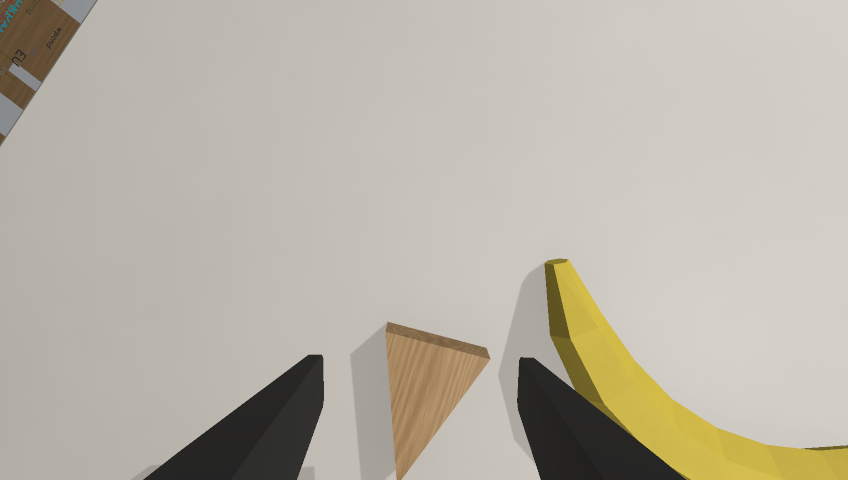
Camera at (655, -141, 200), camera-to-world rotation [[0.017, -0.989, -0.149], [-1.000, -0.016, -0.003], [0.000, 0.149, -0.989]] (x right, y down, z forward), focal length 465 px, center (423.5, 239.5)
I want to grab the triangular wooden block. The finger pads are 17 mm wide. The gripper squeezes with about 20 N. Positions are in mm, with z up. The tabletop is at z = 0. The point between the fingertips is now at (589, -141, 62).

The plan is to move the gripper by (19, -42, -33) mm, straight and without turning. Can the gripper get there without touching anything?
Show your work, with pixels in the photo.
Path of the gripper's tip: (420, 379) to (533, 295)
Height above the table: 62 mm to 29 mm
Nothing is in the way.
Answer: Yes.
